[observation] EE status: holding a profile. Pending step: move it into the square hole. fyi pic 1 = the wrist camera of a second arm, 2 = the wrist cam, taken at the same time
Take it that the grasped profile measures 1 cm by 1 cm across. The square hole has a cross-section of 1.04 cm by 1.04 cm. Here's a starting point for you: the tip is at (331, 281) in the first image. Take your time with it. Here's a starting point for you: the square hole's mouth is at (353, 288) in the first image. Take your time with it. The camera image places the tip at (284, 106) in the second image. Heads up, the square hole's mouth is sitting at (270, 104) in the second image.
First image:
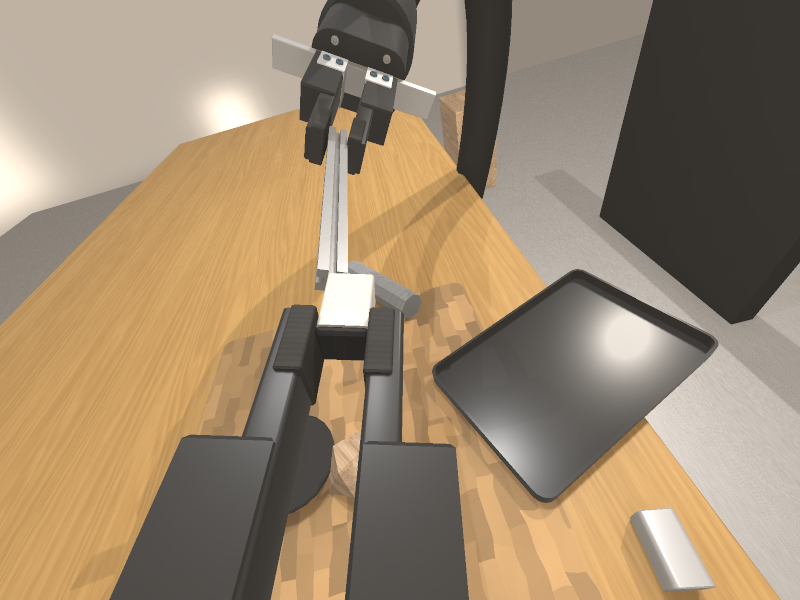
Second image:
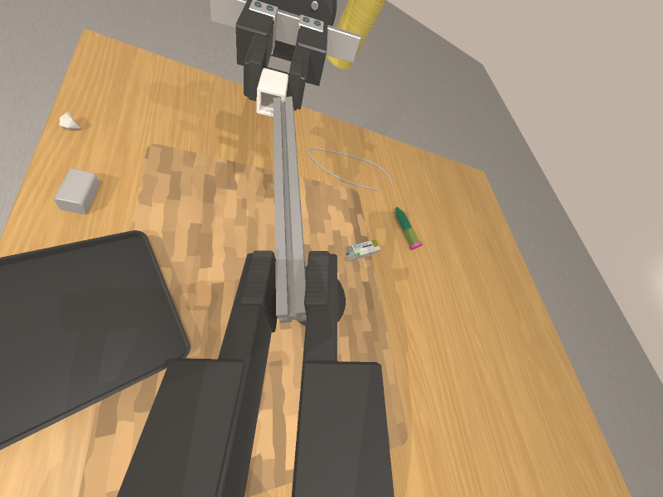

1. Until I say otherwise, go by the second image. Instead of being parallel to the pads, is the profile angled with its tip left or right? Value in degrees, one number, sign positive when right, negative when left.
-7
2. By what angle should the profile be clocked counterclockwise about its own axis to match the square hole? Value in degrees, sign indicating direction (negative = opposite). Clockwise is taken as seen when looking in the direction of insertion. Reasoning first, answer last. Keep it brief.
Across its tip, its midline runs from (274, 106) to (293, 105)
Matched to the square hole, that would run from (274, 104) to (293, 107)
So it's rolled about 15° counterclockwise
Answer: -15
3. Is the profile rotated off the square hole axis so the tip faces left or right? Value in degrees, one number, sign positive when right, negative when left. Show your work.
Tip at (284, 106)
50 mm back along its center line: (287, 171)
If it were straight, that would be at (272, 169)
The difference has a component of 14.7 px right
At about 2.26 px/mm, that's 14.7 / 2.26 = 6.5 mm
Its rear end leans asin(6.5 / 50) = 7° that way, so its tip points left
Answer: -7
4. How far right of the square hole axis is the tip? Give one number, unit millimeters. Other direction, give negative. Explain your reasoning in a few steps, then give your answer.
Tip at (284, 106), square hole at (270, 104)
Gap along the axis ≈ 1.3 mm
Pushed straight in, it lands at (284, 104)
Its miss has a component of 13.8 px right
Scale that way ≈ 1.9 px/mm
Offset = 13.8 / 1.9 = 7.3 mm
Answer: +7.3
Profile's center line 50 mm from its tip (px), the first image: (334, 200)
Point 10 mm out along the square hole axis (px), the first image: (356, 268)
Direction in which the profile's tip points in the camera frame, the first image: [0.10, 0.75, -0.66]
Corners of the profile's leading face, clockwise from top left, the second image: (273, 97), (292, 96), (294, 113), (276, 115)
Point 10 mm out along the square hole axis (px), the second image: (267, 115)
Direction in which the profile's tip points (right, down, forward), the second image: [-0.11, -0.86, 0.49]
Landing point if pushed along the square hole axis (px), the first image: (330, 284)
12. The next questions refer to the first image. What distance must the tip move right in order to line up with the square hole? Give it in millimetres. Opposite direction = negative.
+7.7
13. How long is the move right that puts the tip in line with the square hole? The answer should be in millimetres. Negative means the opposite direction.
+7.7
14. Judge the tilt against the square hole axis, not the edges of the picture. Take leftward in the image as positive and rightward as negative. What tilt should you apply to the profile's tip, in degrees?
7°
